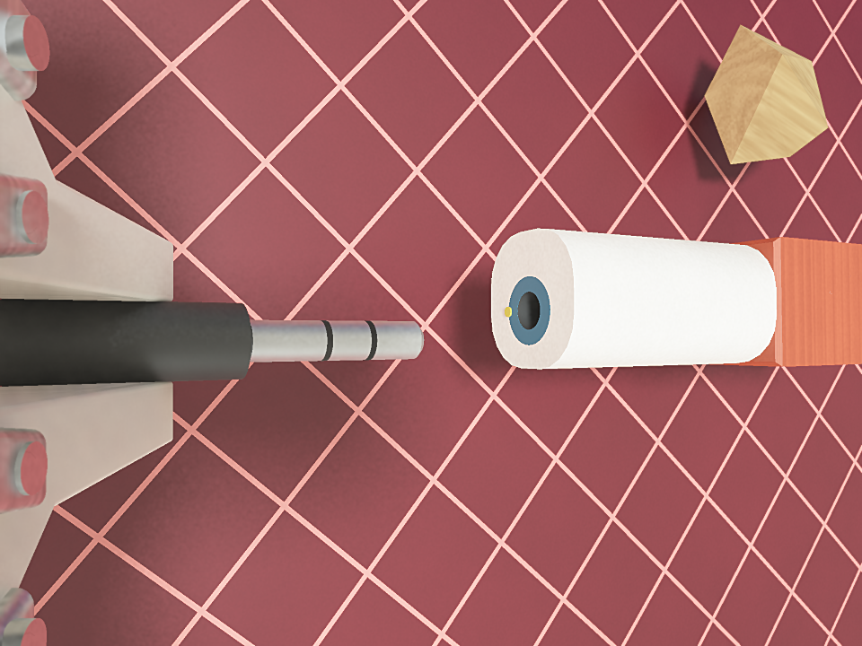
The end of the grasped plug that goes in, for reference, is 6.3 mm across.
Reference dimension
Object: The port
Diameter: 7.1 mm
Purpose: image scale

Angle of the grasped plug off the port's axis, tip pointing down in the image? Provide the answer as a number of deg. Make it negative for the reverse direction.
0
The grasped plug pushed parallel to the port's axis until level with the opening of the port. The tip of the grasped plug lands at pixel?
(535, 339)
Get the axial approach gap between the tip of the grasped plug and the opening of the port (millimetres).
24.7 mm
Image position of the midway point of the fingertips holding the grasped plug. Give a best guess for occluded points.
(108, 341)
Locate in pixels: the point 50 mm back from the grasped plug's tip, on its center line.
(95, 342)
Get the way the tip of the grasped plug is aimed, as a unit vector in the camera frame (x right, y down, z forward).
[0.87, 0.01, 0.49]
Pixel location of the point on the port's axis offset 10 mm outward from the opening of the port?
(483, 309)
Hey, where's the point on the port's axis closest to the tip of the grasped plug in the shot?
(411, 308)
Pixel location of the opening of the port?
(528, 310)
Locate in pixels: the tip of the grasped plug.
(417, 340)
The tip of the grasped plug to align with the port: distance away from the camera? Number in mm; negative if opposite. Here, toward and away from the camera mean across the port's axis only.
2.2
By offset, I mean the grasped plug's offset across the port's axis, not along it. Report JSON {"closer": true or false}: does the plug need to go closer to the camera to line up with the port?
{"closer": false}
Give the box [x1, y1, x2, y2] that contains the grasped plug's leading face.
[411, 327, 423, 353]
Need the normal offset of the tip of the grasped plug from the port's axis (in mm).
5.8 mm
